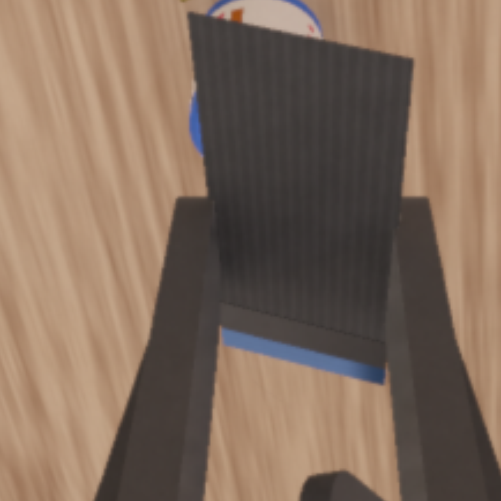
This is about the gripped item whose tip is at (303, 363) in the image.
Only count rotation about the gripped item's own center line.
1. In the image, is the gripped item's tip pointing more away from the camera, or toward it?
away
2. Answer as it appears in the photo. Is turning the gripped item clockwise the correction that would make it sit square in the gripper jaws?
no
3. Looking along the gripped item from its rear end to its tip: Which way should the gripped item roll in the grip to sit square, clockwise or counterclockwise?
counterclockwise
